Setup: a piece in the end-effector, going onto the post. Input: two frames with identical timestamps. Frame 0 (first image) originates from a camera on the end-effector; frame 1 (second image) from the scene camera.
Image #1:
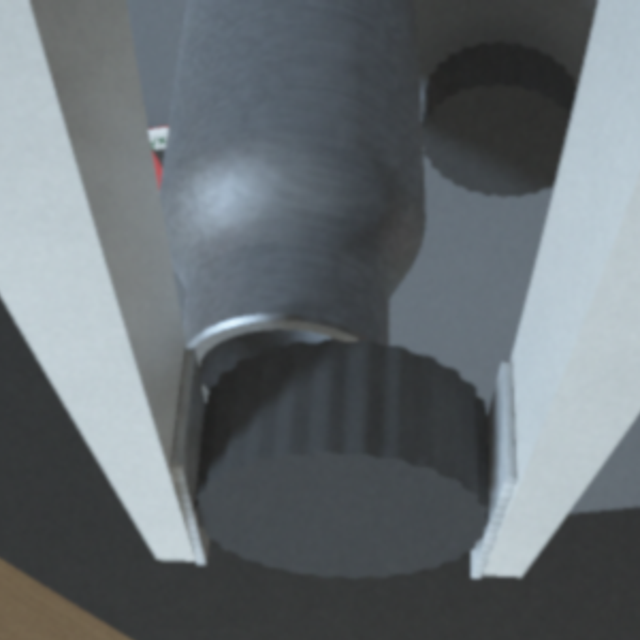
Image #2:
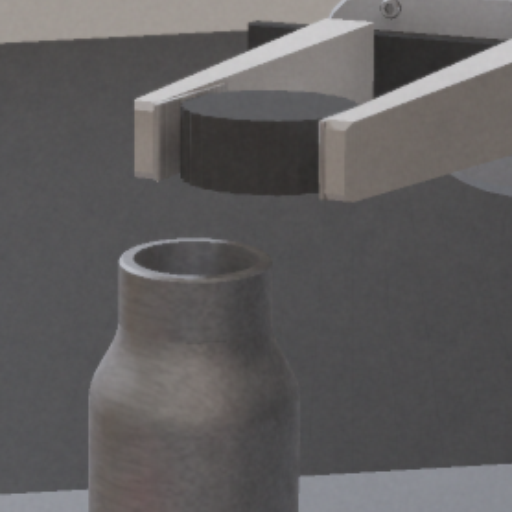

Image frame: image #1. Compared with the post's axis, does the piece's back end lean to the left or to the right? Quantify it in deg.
1 deg left
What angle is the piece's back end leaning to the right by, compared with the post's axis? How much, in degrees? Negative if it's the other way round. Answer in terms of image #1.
-1
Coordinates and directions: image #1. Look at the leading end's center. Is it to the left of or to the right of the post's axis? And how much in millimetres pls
8.4 mm right
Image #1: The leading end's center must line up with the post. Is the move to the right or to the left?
left
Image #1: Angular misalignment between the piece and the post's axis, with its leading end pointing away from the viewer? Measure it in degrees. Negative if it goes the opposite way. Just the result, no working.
2
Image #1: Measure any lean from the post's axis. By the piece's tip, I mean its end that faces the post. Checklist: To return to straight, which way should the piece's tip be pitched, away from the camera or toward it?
The tip should be pitched 2° toward the camera.
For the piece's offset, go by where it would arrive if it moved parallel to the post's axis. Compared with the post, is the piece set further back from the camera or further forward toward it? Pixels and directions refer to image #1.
Further forward
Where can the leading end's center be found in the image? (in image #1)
[345, 418]
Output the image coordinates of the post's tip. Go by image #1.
[284, 376]
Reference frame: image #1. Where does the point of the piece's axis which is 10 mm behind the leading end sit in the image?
[342, 489]
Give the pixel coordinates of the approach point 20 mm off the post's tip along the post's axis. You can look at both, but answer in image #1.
[278, 502]
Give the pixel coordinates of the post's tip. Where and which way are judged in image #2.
[195, 258]
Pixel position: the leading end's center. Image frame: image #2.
[269, 176]
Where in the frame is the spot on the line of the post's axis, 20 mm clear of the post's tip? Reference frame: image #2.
[196, 158]
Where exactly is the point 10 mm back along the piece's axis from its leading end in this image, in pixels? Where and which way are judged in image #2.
[270, 127]
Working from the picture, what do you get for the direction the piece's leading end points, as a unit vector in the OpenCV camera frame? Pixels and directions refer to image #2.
[-0.01, 0.99, 0.16]
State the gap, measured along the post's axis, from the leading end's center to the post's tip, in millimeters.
14.5
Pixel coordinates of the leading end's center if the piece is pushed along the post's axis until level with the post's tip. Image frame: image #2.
[268, 247]
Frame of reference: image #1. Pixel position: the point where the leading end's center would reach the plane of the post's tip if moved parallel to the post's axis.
[347, 322]
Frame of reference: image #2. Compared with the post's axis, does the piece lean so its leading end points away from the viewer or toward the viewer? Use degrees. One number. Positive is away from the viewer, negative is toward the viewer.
-2
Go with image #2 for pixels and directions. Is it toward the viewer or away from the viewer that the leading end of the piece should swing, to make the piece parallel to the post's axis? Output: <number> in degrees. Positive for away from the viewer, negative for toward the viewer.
2
